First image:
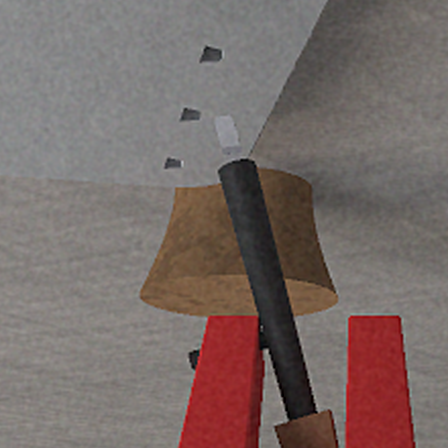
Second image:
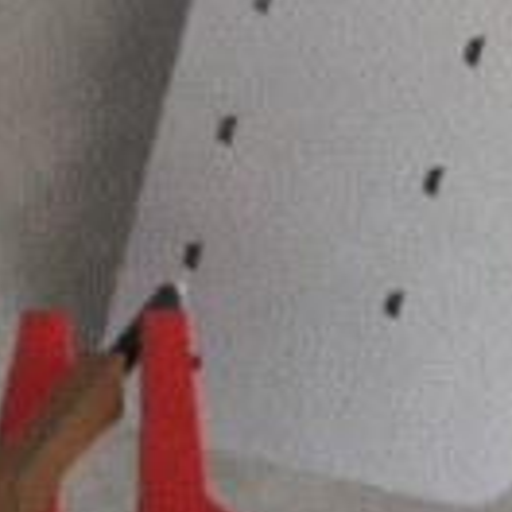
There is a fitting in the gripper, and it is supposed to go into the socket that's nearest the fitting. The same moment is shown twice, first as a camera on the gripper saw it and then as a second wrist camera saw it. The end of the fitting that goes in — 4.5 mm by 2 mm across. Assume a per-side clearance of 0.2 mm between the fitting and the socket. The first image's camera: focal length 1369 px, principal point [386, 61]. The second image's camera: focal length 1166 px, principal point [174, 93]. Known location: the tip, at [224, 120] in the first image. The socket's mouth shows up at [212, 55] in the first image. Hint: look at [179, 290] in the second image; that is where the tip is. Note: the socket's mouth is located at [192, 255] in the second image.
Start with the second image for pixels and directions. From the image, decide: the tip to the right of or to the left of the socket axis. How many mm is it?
2 mm left
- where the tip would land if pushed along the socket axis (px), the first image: [227, 47]

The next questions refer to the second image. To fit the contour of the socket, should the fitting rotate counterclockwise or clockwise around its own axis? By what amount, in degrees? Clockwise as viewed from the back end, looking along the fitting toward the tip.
Can't tell exactly from this view: somewhere between 27° clockwise and 3° counterclockwise. A closer look or another angle would help.

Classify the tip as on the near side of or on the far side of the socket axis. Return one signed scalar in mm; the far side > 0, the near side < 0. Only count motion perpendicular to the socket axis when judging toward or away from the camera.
2

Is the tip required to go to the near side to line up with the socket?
yes
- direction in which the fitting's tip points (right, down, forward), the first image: [-0.28, -0.90, 0.33]
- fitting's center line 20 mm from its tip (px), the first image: [270, 295]
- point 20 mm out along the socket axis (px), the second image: [194, 308]
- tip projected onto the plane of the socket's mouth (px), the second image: [179, 268]

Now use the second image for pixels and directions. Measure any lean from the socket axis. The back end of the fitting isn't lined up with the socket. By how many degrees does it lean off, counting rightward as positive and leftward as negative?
-16°

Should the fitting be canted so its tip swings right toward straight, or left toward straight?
Left
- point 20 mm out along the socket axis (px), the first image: [203, 226]

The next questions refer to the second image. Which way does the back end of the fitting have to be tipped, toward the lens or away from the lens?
Away from the lens
